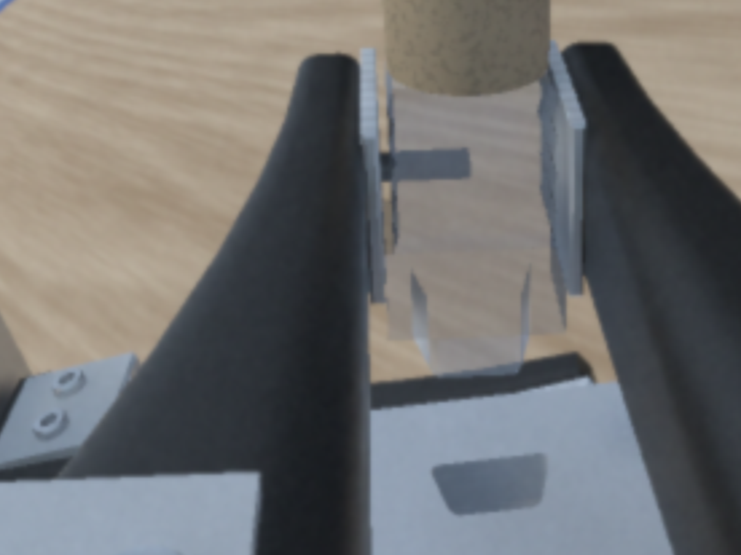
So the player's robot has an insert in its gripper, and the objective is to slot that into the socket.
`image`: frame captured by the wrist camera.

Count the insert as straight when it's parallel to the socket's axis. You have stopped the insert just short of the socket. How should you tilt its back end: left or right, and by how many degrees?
Left, 5°
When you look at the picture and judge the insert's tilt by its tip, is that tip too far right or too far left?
The tip is too far left.
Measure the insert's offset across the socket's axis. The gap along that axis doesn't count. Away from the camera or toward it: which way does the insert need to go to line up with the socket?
toward
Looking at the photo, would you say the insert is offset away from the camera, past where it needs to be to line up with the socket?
Yes
